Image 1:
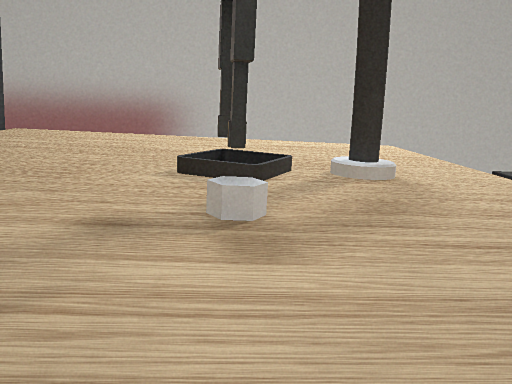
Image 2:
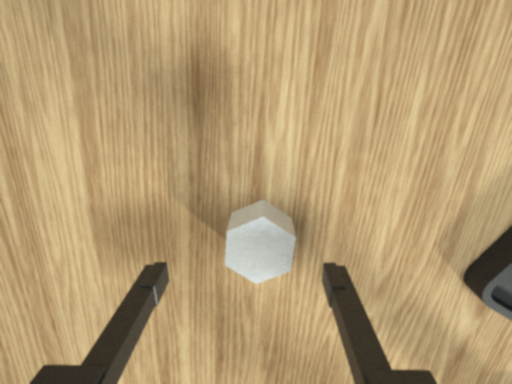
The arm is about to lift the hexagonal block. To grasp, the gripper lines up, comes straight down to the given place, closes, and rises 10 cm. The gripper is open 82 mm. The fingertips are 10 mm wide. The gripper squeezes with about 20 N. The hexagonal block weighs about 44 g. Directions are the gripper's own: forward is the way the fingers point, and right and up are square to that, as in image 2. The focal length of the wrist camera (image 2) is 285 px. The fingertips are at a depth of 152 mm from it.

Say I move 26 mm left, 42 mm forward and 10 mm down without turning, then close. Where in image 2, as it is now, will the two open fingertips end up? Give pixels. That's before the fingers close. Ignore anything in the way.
(152, 245) and (271, 245)

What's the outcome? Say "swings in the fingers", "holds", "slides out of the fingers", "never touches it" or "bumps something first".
bumps something first

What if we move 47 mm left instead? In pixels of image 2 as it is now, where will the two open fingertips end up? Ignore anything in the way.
(82, 271) and (233, 271)
